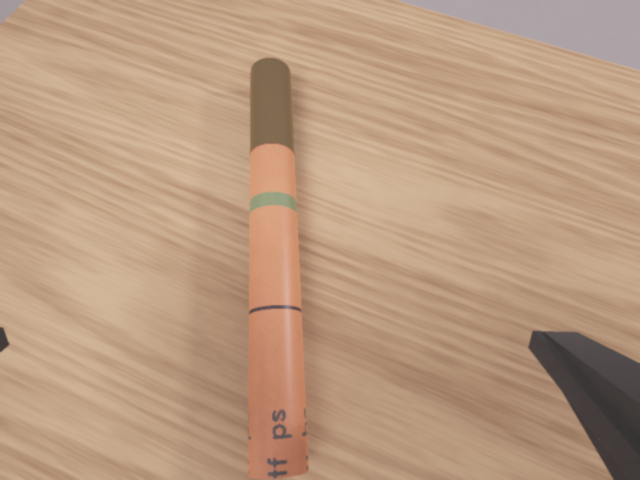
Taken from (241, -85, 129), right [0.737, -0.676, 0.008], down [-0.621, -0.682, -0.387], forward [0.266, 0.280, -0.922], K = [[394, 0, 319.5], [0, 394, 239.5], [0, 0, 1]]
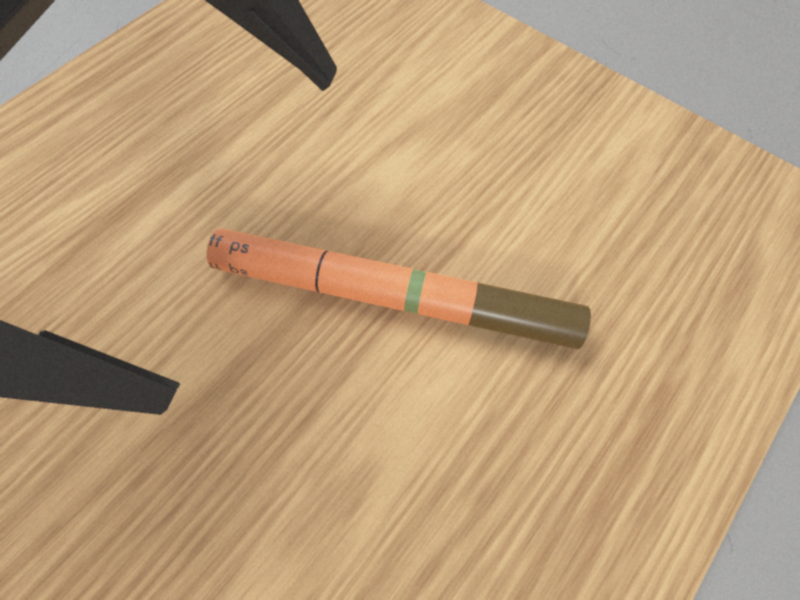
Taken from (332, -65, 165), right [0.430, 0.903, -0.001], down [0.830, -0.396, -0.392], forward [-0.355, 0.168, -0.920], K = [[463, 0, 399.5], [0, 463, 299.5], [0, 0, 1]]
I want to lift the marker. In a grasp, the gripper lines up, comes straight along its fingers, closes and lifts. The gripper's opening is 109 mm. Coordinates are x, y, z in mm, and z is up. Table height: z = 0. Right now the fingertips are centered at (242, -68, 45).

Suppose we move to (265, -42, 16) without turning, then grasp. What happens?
It slips out as the fingers close.
